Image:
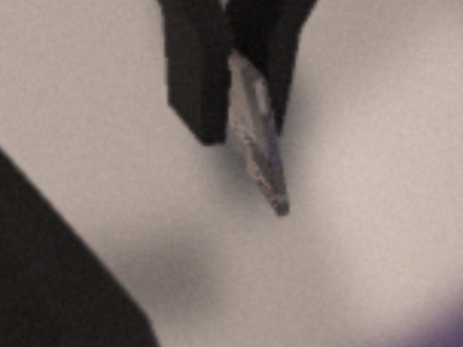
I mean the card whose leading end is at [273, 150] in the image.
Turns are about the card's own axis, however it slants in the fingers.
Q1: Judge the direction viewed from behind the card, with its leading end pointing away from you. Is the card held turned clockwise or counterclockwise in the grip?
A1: clockwise
